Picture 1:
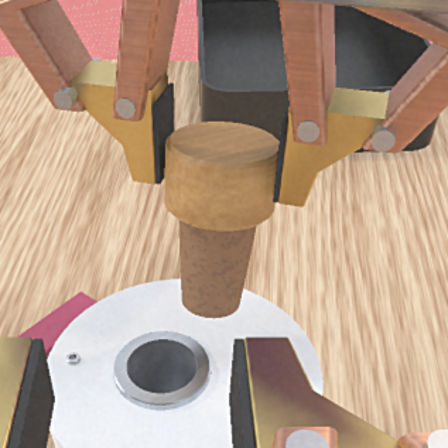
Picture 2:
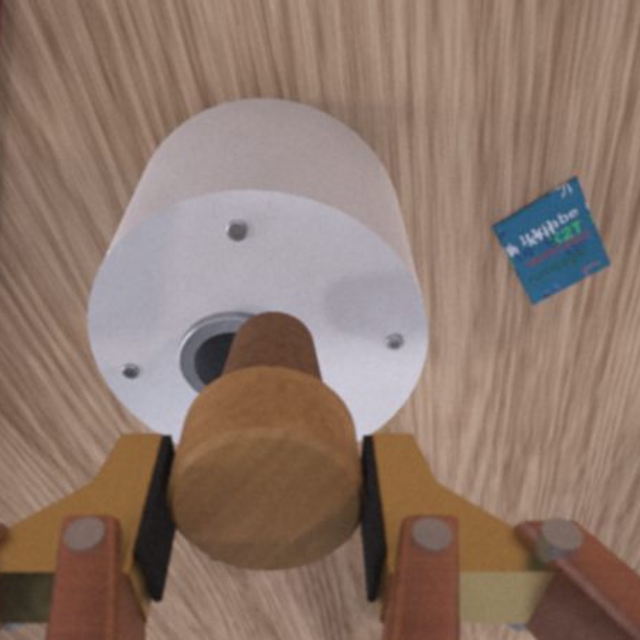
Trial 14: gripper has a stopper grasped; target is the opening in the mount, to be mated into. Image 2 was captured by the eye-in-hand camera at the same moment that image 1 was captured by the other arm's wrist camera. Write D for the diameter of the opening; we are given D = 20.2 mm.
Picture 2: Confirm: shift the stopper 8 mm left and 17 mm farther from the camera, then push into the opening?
No. Swing the stopper's back end 9° farther from the camera, pivoting on its tip. Then make that move, and slide it straight in.
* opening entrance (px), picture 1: (161, 365)
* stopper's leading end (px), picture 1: (210, 300)
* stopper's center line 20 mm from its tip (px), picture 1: (216, 238)
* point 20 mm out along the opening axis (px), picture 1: (158, 315)
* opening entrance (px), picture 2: (236, 366)
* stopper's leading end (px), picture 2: (274, 348)
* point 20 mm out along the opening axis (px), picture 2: (229, 427)
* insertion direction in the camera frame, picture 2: [0.00, -0.73, 0.68]
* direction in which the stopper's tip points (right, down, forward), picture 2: [-0.02, -0.61, 0.79]
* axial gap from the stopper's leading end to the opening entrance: 13 mm
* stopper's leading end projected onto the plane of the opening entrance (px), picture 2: (276, 310)
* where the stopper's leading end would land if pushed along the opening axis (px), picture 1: (210, 333)
